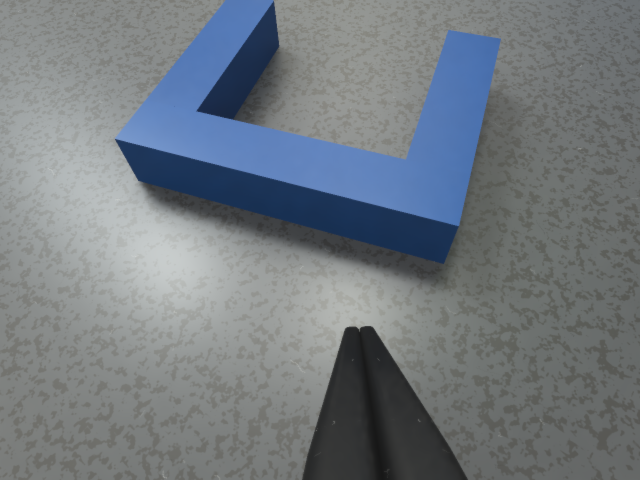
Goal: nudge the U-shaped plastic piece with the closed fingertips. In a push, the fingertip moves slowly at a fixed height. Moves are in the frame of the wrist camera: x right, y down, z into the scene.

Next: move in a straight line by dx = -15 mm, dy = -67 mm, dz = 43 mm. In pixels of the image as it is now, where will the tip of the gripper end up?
(316, 164)

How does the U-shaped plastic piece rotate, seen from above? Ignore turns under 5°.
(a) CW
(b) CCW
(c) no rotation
c

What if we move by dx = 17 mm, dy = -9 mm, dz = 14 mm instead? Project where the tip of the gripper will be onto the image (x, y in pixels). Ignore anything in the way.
(401, 306)

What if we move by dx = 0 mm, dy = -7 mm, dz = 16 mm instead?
(355, 311)
